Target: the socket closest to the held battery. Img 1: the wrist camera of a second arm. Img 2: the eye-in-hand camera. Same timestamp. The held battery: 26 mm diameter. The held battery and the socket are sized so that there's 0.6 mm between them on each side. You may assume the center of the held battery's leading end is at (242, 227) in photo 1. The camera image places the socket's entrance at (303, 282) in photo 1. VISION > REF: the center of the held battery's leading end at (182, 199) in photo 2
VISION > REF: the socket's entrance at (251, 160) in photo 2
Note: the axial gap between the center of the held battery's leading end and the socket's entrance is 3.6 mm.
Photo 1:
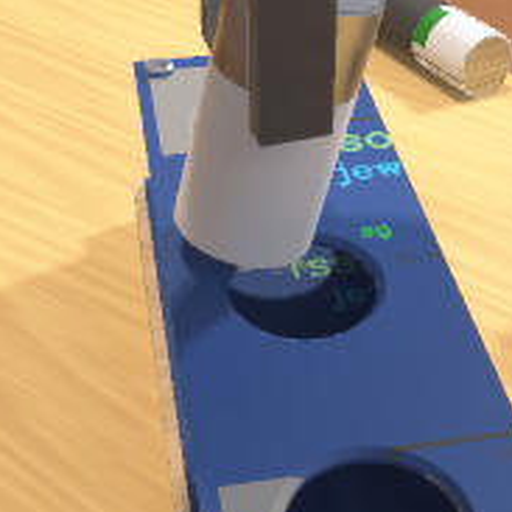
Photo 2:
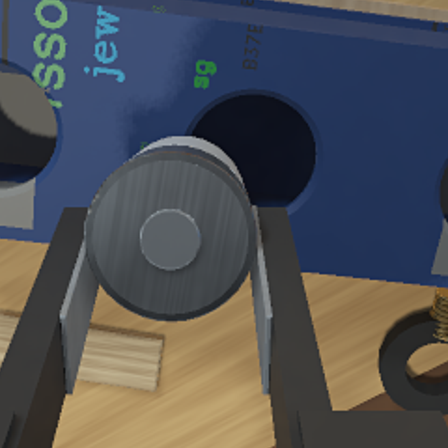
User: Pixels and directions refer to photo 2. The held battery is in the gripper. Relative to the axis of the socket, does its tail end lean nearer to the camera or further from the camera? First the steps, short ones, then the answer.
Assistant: If it were straight, the held battery would be seen about 21° from end-on
It's seen about 7° from end-on
Its tail end leans 21 - 7 = 14° nearer to the camera, so its tip points further from the camera
Answer: nearer
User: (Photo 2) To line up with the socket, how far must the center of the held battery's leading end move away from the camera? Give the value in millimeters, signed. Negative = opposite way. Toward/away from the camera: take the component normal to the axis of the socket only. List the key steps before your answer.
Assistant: Photo 2: tip at (182, 199), socket at (251, 160)
Photo 1: tip at (242, 227), socket at (303, 282)
Let g be the gap along the axis, d the offset away from photo 2's camera, and s the offset to the right in photo 2
s ≈ -14.7 mm
In photo 2 it looks 5.7 mm out along the axis: 0.32 g + 0.94 d + 0.12 s = 5.7
In photo 1 it looks 10.1 mm out along the axis: 0.76 g - 0.23 d - 0.61 s = 10.1
Solving: g = 3.5 mm, d = 6.7 mm
Answer: -6.7
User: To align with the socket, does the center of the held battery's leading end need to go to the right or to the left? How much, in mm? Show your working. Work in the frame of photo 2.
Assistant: Tip at (182, 199), socket at (251, 160)
Gap along the axis ≈ 3.6 mm
Pushed straight in, it lands at (182, 192)
Its miss has a component of 70.2 px to the left
Scale that way ≈ 4.78 px/mm
Offset = 70.2 / 4.78 = 14.7 mm
Answer: 14.7 mm right
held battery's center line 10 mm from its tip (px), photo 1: (254, 182)
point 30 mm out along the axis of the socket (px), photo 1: (306, 144)
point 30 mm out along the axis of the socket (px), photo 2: (260, 215)
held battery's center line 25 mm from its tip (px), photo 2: (177, 215)
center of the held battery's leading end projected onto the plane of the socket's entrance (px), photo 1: (243, 241)
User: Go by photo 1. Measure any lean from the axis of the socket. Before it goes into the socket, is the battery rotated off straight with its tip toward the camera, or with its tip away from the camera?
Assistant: It's rotated with its tip toward the camera.
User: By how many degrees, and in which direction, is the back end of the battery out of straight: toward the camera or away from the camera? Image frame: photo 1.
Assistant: 5°, away from the camera
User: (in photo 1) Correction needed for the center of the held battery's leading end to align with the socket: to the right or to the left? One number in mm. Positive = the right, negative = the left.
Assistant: 11.1
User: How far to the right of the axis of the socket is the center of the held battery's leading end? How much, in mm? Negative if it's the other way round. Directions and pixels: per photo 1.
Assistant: -11.1
